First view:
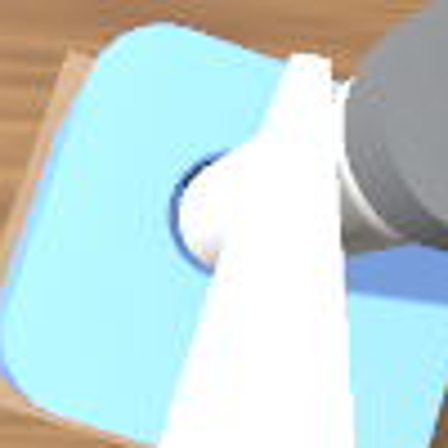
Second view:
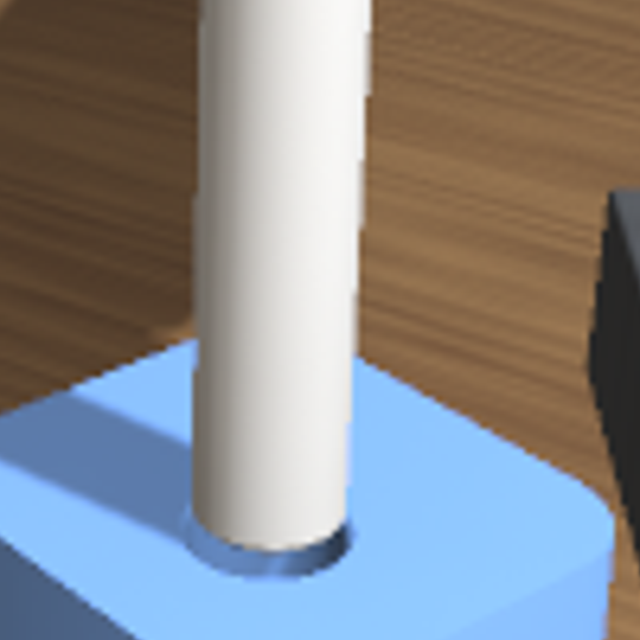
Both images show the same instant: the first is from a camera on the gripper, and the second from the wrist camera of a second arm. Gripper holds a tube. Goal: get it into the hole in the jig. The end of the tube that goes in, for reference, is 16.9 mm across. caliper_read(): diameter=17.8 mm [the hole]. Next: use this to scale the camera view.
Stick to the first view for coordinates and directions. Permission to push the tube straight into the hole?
Yes. It's lined up and straight, so slide it straight in.
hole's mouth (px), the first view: (234, 216)
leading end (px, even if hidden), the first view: (236, 217)
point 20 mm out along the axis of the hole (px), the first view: (262, 205)
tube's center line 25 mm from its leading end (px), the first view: (273, 203)
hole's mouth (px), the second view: (265, 530)
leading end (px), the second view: (268, 513)
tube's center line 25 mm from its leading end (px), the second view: (275, 312)
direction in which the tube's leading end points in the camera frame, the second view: [0.00, 0.90, 0.43]
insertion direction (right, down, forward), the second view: [0.00, 0.90, 0.43]
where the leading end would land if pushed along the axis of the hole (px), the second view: (267, 528)
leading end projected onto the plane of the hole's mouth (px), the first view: (234, 218)
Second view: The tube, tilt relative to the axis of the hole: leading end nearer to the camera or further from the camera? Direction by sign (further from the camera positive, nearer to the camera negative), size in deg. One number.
0
